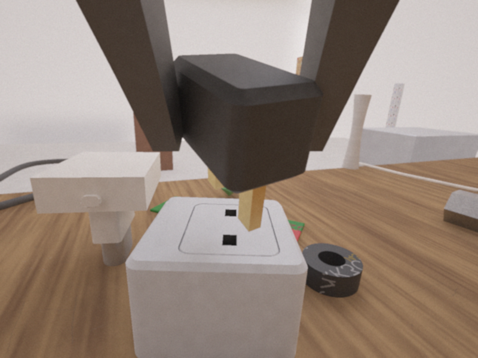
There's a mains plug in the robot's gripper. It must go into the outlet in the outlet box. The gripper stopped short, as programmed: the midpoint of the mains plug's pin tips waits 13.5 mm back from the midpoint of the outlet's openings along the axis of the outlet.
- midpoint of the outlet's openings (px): (230, 224)
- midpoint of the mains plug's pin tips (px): (231, 202)
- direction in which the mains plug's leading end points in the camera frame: [-0.05, 0.82, 0.57]
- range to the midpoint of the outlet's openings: 9.9 cm
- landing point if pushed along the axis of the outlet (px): (230, 239)
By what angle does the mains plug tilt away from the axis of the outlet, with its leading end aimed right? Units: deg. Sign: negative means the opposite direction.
0
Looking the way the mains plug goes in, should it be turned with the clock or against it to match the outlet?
With it
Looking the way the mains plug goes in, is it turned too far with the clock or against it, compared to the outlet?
Against it
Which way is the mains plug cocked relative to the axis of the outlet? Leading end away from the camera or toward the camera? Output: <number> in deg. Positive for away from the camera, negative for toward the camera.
17
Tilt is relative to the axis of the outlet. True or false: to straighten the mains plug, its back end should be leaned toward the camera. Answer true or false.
false
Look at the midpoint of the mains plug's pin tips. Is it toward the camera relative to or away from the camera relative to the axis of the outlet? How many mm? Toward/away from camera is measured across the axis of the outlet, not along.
toward, 10.8 mm
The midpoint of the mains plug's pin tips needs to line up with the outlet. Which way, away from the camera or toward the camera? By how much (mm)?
away, 10.8 mm
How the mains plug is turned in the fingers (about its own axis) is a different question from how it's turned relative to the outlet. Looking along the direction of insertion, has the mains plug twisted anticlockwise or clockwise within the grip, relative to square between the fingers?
anticlockwise
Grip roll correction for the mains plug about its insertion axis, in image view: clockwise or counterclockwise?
clockwise
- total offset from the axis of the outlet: 10.8 mm
